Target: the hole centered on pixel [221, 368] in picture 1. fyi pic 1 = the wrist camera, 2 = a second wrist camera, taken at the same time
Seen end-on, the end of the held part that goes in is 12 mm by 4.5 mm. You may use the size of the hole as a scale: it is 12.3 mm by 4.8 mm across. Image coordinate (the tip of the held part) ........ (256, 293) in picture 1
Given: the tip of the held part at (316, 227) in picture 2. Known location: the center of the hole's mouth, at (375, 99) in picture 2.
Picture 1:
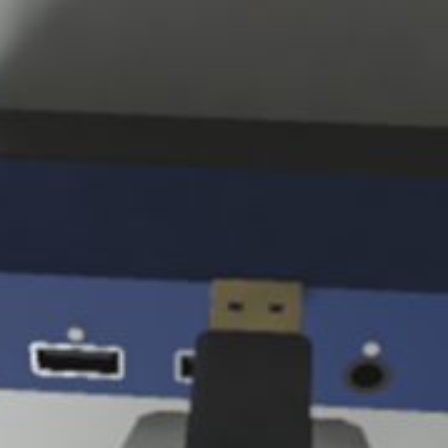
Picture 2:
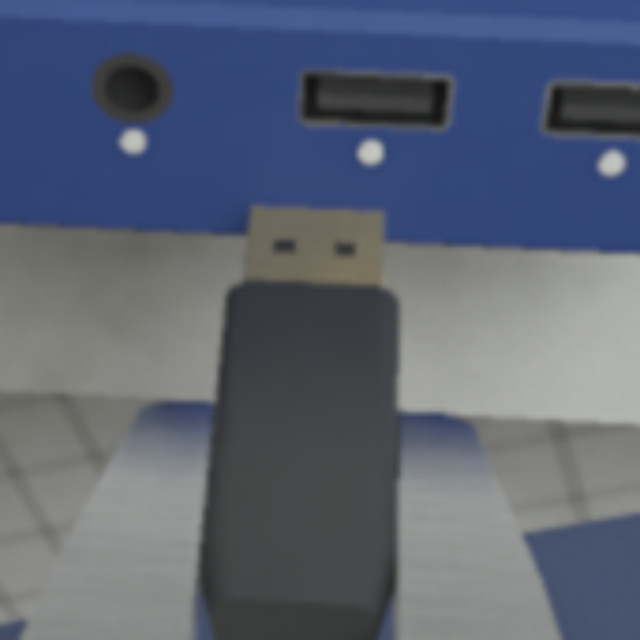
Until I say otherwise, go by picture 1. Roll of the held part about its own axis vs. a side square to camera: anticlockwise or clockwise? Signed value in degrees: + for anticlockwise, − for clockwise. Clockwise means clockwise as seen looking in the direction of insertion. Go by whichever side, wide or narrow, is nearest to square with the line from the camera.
0
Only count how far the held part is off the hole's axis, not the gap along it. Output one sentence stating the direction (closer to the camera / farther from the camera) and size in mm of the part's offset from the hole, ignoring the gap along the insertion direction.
The part is 13.7 mm closer to the camera.
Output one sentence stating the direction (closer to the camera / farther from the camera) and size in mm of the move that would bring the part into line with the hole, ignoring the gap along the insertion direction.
Move it 13.7 mm farther from the camera.
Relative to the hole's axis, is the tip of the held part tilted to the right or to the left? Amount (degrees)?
0°
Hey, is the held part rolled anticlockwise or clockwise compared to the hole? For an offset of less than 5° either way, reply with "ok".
ok
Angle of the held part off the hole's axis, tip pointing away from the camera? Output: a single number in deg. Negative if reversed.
0
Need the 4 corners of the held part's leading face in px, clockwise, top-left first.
(212, 278), (302, 282), (300, 308), (211, 305)
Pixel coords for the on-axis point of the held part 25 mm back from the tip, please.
(249, 422)
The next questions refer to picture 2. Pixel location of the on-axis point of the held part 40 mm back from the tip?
(298, 555)
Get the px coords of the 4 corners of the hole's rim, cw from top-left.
(303, 72), (451, 78), (445, 126), (301, 120)
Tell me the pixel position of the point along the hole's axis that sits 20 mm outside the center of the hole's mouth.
(371, 250)
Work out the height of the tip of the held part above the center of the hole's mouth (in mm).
0.1 mm
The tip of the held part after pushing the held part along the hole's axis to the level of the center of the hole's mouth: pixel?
(316, 226)
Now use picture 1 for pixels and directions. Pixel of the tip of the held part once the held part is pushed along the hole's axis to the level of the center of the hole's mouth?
(256, 293)
